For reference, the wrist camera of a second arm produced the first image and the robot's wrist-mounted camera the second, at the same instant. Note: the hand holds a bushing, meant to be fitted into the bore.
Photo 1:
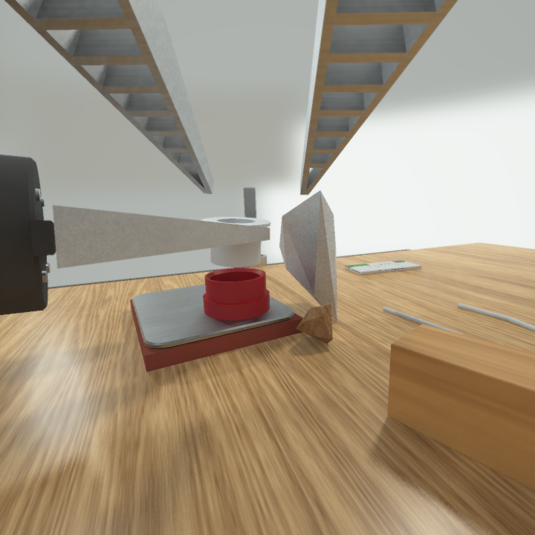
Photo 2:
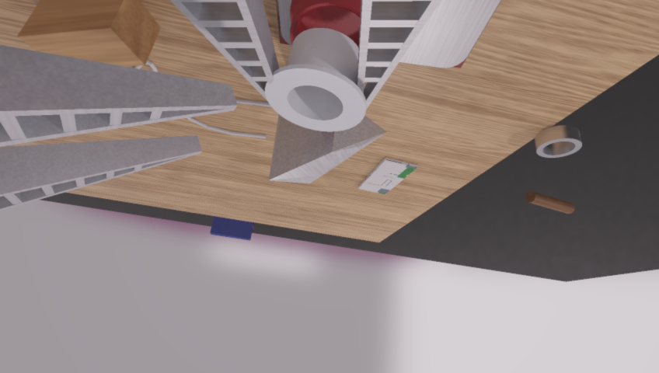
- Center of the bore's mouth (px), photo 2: (332, 41)
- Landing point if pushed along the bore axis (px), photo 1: (236, 274)
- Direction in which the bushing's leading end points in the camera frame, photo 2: [0.19, -0.92, 0.35]

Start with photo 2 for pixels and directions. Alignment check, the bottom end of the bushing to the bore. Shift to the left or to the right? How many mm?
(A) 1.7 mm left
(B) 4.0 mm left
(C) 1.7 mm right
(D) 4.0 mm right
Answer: C

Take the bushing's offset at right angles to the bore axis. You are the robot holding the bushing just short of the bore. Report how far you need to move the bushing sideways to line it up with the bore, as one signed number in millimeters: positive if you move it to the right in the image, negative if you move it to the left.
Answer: +1.7 mm

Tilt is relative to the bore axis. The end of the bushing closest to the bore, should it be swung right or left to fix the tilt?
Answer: It should be swung left.

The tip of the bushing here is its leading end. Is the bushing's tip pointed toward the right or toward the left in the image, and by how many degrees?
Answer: Toward the right, 4.2°
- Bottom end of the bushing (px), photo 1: (235, 260)
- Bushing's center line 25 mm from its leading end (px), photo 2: (315, 102)

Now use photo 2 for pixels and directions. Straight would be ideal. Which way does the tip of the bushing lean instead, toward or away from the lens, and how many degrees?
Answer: Toward the lens, 2.5°

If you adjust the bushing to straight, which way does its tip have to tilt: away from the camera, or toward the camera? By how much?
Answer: Away from the camera, 2.5 degrees
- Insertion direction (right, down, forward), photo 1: [0.04, 0.98, 0.20]
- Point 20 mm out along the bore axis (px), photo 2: (327, 75)

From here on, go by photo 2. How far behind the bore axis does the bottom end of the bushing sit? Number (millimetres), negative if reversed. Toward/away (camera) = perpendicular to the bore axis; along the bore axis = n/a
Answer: 0.2
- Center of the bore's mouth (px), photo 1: (235, 274)
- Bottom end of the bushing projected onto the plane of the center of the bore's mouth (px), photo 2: (329, 41)
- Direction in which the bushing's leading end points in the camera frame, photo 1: [-0.03, 0.97, 0.25]
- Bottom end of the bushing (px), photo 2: (326, 56)
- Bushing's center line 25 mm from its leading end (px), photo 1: (236, 221)
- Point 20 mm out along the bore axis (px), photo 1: (233, 243)
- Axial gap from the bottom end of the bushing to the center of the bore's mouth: 9.2 mm

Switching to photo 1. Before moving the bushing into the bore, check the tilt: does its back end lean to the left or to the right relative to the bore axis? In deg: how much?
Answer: Right, 3.7°
